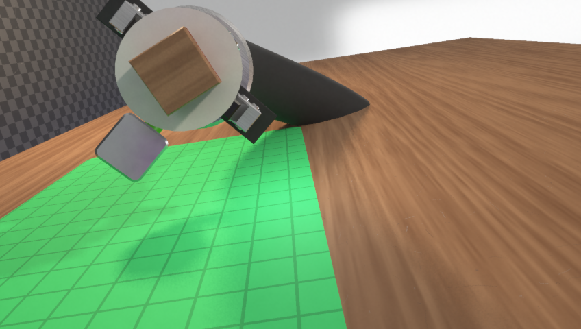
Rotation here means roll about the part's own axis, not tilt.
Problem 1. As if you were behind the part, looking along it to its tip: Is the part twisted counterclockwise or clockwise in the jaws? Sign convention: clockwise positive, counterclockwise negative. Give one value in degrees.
-17.8
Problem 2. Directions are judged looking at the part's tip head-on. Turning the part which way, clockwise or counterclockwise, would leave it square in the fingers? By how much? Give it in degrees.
Counterclockwise, 17.8°
